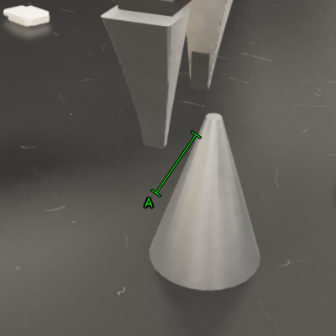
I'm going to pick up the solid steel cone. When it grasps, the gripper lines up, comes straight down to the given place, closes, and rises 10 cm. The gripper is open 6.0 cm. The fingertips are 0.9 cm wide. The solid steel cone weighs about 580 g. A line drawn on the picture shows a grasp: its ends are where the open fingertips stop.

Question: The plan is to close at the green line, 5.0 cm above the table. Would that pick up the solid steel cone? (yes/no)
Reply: no
